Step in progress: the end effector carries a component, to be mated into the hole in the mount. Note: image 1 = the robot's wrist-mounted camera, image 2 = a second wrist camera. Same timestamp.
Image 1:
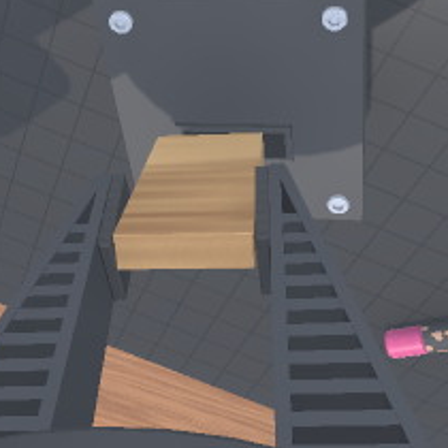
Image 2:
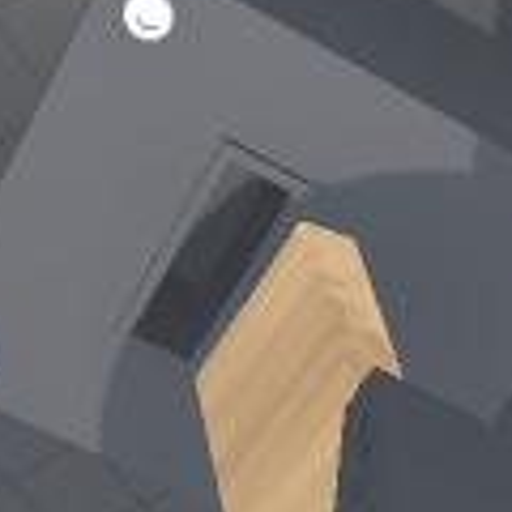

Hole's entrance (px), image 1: [233, 145]
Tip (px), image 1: [211, 147]
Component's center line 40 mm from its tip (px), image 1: [188, 234]
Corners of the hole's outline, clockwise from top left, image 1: [181, 131], [284, 133], [286, 159], [185, 156]
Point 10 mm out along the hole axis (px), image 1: [226, 173]
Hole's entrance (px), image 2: [209, 265]
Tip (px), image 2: [272, 309]
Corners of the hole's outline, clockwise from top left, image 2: [230, 159], [292, 192], [189, 362], [129, 333]
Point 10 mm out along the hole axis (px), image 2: [202, 308]
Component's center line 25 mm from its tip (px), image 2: [322, 490]
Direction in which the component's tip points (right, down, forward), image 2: [-0.21, -0.69, 0.69]
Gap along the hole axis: 9 mm
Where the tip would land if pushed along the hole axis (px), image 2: [275, 270]
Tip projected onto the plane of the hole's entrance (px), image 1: [218, 122]
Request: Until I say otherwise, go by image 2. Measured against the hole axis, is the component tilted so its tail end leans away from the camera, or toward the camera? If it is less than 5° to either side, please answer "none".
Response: Away
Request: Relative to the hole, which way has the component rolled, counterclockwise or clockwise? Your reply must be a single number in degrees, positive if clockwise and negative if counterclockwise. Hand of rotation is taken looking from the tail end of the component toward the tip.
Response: 0
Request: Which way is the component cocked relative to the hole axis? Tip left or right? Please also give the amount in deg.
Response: Left, 14°
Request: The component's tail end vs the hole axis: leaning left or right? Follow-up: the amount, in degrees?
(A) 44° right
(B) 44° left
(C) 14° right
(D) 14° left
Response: C
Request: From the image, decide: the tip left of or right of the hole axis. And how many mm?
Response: Right, 7 mm
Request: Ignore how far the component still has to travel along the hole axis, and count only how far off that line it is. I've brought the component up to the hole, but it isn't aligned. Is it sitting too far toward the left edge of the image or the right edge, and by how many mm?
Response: The right edge, 7 mm
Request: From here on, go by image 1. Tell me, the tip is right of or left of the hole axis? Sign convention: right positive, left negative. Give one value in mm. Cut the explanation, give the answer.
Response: -5
